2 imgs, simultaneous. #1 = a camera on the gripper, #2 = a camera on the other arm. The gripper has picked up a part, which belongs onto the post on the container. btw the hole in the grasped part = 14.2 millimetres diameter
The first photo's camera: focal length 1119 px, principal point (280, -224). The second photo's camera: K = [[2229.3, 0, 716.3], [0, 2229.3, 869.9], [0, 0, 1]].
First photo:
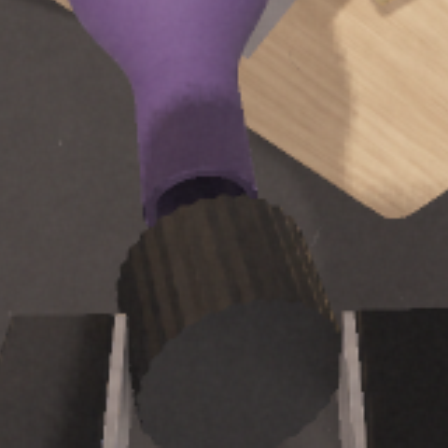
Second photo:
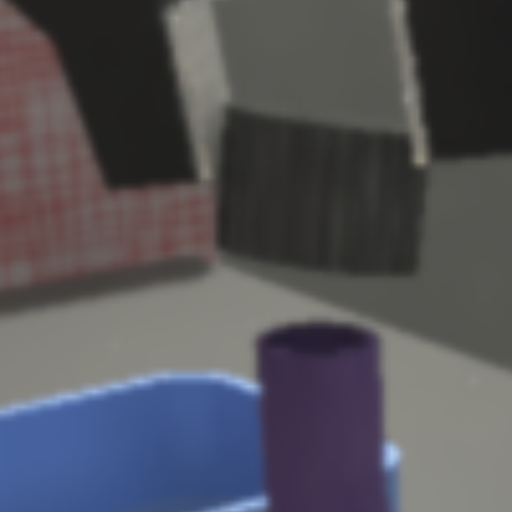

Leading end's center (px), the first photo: (212, 272)
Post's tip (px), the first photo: (201, 208)
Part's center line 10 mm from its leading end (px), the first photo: (235, 352)
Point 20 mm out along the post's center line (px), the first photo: (223, 386)
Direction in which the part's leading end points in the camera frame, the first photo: [-0.27, -0.36, 0.89]
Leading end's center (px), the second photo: (317, 258)
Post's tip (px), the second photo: (317, 338)
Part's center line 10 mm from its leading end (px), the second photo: (325, 154)
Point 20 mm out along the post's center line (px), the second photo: (306, 134)
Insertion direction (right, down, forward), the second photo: [-0.03, 0.87, 0.50]
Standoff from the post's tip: 8.0 mm
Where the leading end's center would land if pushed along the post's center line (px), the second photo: (321, 338)
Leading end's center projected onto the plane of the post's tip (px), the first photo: (204, 207)
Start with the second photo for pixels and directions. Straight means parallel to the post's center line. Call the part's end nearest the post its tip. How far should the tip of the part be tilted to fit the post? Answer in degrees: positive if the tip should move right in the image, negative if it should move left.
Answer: +7.9°
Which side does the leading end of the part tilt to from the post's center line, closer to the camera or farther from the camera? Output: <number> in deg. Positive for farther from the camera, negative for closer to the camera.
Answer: -7.8
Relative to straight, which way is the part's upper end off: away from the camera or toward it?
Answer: Its upper end is off away from the camera.
